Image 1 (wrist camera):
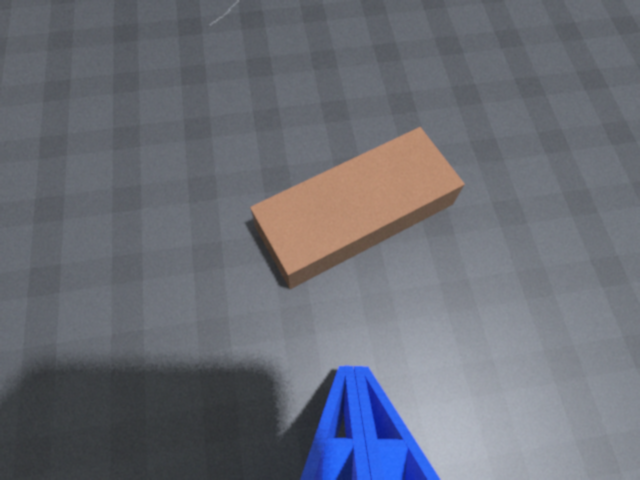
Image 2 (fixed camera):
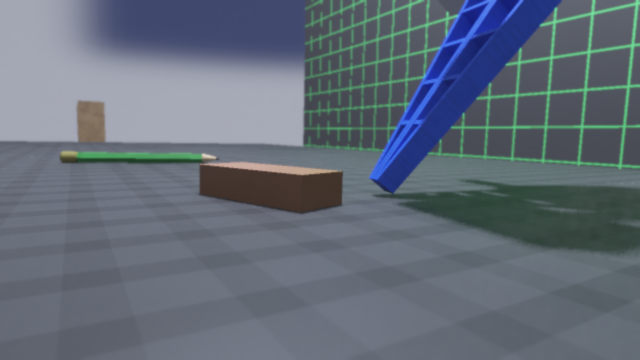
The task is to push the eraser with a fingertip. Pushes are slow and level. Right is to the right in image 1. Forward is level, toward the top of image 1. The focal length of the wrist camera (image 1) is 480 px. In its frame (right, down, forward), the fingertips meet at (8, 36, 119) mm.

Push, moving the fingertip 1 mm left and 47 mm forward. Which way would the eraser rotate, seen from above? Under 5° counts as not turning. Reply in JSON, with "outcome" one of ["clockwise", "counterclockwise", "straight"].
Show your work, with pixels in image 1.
The push goes from (352, 384) to (345, 214).
In image 1, it goes mostly up.
The center of mass is at (357, 205).
The push's line passes left of the center of mass.
Pushing up, left of the center of mass, turns it clockwise.
Answer: {"outcome": "clockwise"}
